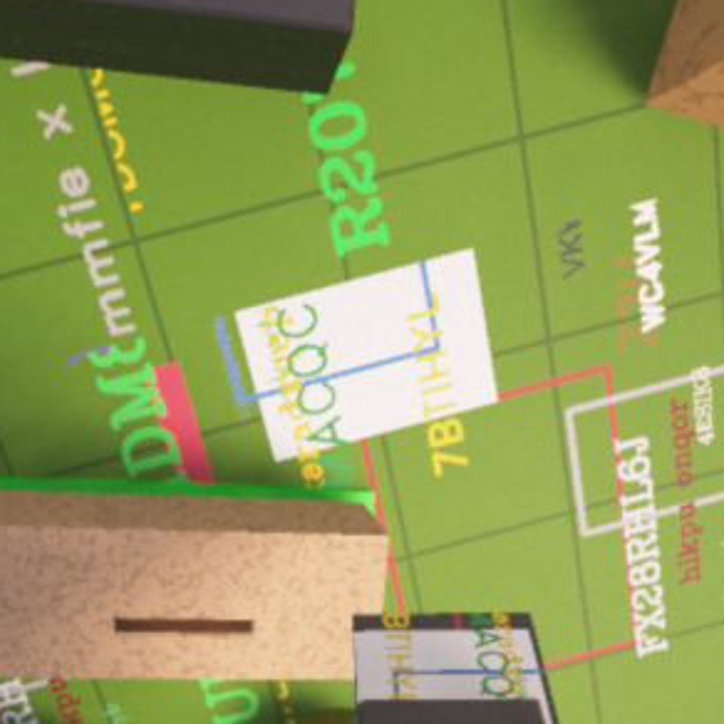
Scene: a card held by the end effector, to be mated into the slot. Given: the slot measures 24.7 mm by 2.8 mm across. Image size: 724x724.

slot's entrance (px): [183, 627]
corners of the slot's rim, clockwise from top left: [113, 619], [251, 621], [251, 635], [113, 633]
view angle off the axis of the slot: 23.8 deg
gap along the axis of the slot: 0.0324 m
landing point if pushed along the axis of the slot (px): [390, 547]
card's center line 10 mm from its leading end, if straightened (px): [462, 648]
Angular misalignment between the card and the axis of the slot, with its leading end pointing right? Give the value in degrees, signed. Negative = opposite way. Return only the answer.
10.3
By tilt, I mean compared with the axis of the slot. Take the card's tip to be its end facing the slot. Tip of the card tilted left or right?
Right
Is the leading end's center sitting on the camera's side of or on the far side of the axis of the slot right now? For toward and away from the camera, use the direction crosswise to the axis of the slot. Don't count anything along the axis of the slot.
camera's side
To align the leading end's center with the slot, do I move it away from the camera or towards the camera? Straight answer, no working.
away
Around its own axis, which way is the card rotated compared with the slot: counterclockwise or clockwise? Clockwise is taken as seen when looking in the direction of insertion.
counterclockwise
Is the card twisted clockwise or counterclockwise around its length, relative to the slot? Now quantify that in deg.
counterclockwise, 6.2 deg
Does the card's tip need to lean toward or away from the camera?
It needs to lean away from the camera.
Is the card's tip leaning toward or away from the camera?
It's leaning toward the camera.
